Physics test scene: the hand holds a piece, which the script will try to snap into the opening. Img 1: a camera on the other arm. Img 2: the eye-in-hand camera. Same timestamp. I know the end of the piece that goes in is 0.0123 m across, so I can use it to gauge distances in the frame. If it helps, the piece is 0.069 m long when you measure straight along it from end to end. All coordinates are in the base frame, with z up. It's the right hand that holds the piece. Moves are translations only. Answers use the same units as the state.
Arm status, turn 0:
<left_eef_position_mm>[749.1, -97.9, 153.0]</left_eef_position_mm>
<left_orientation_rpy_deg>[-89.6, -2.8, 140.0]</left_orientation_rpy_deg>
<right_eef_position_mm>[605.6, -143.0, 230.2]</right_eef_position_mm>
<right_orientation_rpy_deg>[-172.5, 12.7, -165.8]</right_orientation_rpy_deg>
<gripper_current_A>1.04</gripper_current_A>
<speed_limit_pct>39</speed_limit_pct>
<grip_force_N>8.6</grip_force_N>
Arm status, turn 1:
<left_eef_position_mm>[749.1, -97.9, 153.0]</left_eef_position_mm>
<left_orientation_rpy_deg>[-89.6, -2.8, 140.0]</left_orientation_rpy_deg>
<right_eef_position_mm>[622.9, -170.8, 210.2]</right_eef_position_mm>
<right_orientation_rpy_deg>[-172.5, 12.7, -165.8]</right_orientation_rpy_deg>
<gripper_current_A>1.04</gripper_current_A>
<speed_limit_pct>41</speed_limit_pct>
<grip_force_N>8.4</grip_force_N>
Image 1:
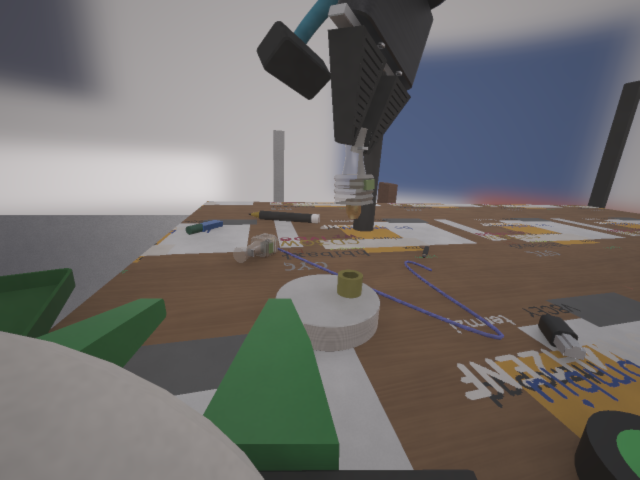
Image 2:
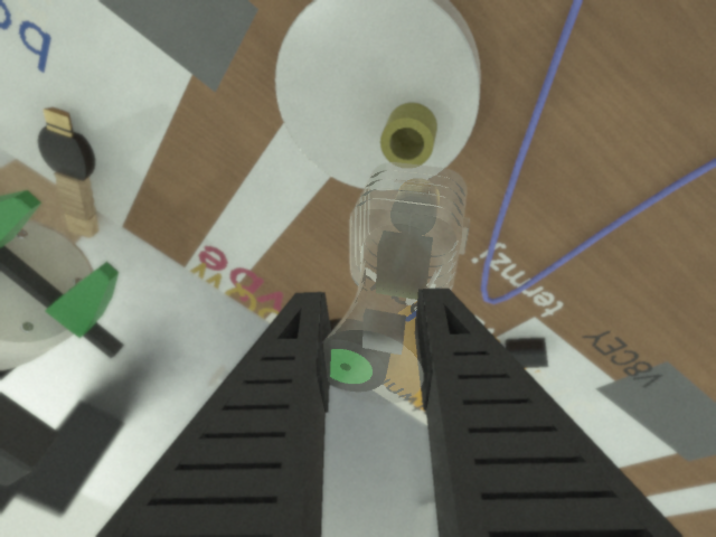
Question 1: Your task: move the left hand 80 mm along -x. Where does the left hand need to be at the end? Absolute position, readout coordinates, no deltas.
[669.1, -97.9, 153.0]
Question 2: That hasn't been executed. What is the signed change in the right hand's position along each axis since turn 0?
[17.3, -27.8, -20.0]
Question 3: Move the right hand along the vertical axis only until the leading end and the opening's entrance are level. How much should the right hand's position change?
[0.0, 0.0, -45.0]
